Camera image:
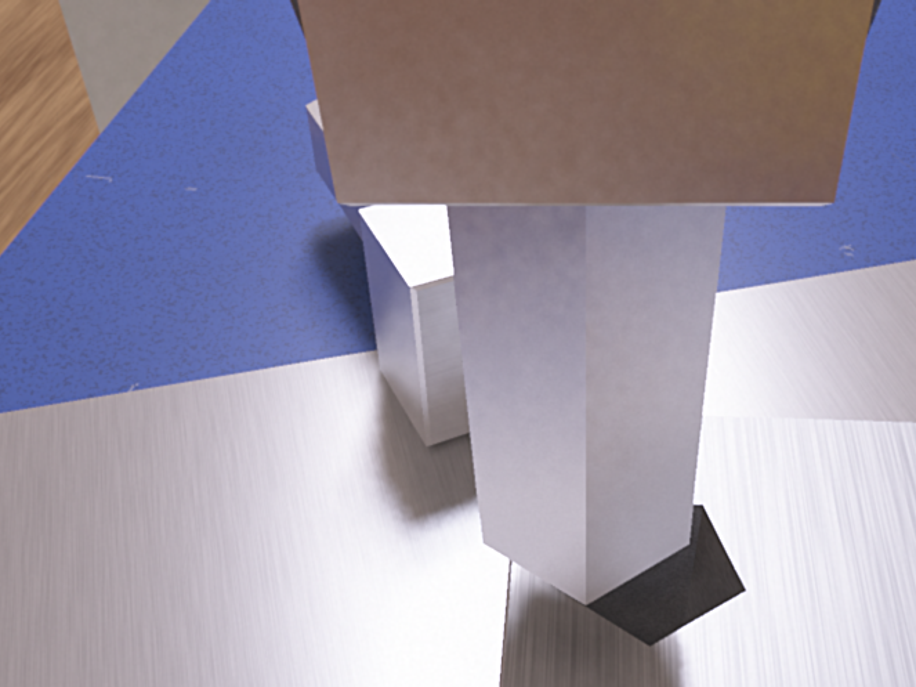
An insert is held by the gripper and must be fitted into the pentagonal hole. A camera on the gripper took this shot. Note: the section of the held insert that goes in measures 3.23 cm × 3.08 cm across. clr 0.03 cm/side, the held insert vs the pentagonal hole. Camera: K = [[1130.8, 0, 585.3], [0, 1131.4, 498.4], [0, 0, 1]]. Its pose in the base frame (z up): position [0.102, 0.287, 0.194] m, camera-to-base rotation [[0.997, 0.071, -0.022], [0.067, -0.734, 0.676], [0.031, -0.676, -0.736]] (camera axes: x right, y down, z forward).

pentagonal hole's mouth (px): [647, 562]
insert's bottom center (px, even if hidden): [585, 522]
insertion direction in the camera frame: [-0.03, 0.68, 0.74]
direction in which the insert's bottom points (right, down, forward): [0.00, 0.66, 0.75]
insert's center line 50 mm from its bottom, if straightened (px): [598, 263]
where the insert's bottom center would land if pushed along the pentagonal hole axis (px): [583, 573]
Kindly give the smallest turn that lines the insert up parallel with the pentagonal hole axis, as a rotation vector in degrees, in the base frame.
[-2, 2, 0]
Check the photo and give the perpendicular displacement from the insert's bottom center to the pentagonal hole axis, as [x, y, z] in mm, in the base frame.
[10.8, 3.3, 0.0]
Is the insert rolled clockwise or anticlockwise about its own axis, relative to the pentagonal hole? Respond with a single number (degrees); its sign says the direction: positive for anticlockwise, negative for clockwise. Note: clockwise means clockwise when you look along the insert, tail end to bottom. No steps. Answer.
1
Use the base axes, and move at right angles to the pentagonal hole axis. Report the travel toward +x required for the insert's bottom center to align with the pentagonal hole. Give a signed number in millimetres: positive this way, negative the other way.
10.8
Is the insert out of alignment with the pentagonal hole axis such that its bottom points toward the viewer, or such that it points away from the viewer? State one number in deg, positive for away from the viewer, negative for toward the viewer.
2
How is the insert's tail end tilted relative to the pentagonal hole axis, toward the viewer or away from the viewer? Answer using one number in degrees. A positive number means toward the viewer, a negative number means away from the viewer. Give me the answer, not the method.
2
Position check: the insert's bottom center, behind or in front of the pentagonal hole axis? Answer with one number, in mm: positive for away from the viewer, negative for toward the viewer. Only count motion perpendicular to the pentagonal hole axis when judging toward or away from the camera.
-3.5
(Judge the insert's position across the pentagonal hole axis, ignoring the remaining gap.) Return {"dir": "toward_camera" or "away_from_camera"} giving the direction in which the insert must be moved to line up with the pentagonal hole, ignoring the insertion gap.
{"dir": "away_from_camera"}
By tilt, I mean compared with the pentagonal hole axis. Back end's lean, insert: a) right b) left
b
